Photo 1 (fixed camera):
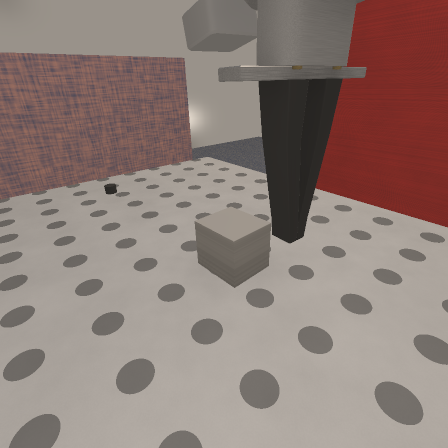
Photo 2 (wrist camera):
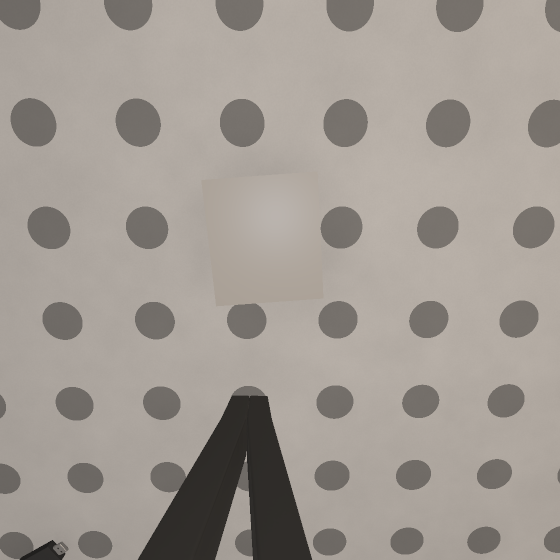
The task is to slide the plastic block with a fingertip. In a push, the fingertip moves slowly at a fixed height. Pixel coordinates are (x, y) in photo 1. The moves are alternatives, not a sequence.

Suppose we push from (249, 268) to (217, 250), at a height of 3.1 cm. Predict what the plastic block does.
It slides, and turns clockwise by about 30° (seen from above).

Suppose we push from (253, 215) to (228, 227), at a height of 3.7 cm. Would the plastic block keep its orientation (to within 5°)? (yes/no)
no
